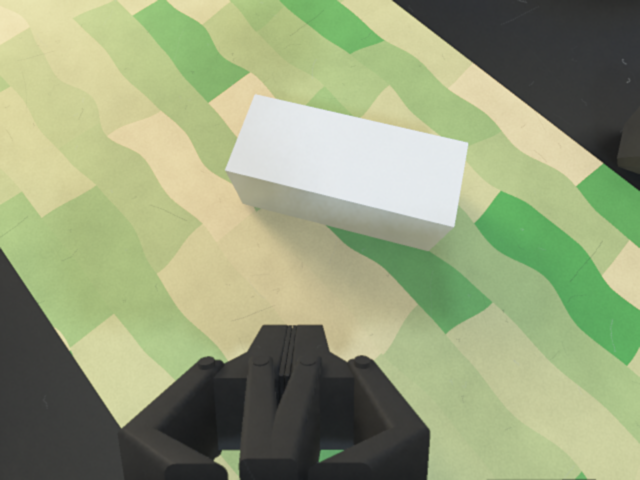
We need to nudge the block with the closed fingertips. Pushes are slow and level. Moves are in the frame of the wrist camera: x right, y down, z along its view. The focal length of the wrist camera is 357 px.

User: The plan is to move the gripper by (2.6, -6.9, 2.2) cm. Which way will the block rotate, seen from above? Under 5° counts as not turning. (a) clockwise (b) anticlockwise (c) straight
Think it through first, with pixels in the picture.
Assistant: The push goes from (293, 353) to (358, 174).
In the picture, it goes mostly up.
The center of mass is at (345, 176).
The push's line passes right of the center of mass.
Pushing up, right of the center of mass, turns it counterclockwise.
Answer: b
